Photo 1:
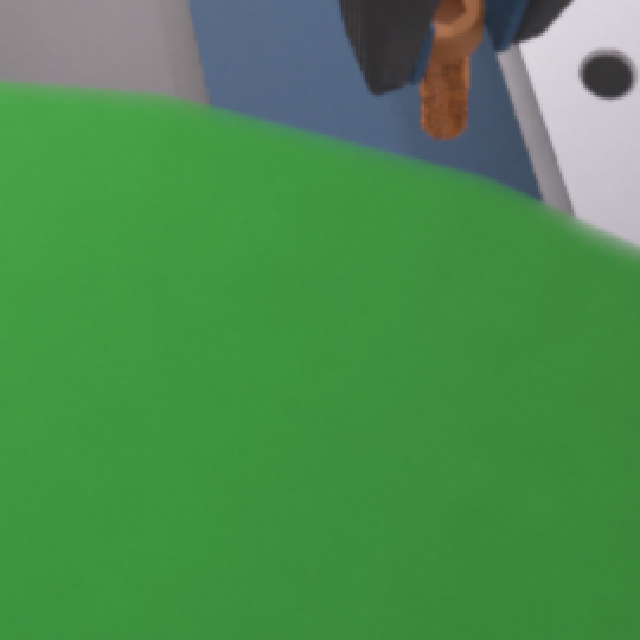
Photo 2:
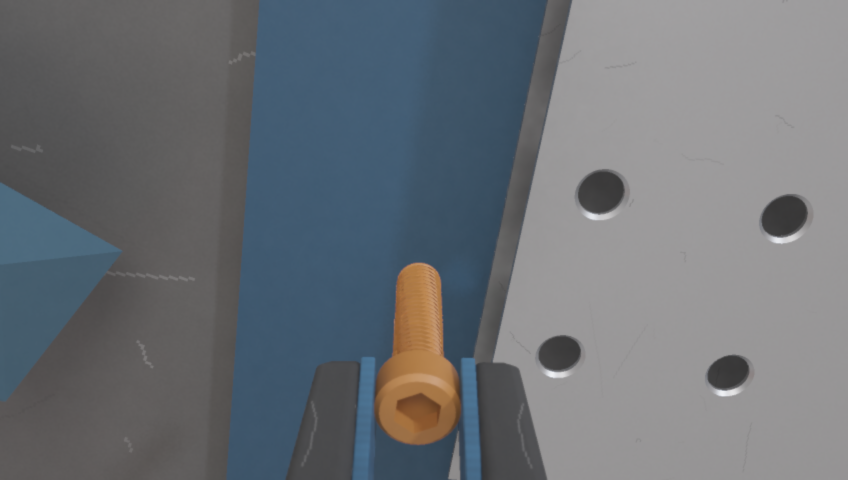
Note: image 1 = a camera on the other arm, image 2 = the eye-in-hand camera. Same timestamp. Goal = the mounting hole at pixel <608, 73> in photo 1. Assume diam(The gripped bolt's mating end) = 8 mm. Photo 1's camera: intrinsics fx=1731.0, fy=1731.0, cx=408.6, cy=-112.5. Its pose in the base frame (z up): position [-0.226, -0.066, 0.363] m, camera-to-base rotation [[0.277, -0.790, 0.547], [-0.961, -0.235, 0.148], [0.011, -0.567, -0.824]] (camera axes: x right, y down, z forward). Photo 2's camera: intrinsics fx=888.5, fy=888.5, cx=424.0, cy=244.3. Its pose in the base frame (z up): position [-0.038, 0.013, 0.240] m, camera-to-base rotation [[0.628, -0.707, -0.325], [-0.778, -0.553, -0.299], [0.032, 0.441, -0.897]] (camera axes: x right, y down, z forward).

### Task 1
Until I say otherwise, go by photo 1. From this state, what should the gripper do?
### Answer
Move the gripped bolt 27.6 mm to the right and 26.0 mm away from the viewer. Then guide it straight in.
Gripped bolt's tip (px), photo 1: (443, 120)
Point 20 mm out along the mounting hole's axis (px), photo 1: (620, 19)
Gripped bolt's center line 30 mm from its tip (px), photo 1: (443, 34)
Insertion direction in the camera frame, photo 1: [-0.01, 0.57, 0.82]
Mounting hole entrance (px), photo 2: (602, 194)
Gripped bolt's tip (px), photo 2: (418, 281)
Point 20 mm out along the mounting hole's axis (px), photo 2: (625, 238)
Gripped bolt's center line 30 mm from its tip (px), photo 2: (417, 377)
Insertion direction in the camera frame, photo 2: [-0.03, -0.44, 0.90]
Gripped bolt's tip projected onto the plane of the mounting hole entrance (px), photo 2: (416, 229)
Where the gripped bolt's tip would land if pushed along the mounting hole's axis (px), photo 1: (440, 176)
